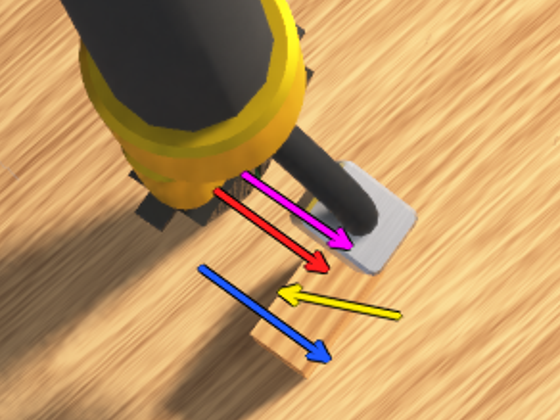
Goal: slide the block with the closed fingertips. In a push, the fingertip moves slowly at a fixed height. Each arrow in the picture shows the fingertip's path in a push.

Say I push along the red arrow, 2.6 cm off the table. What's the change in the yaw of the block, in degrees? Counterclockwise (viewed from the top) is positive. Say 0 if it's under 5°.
-16
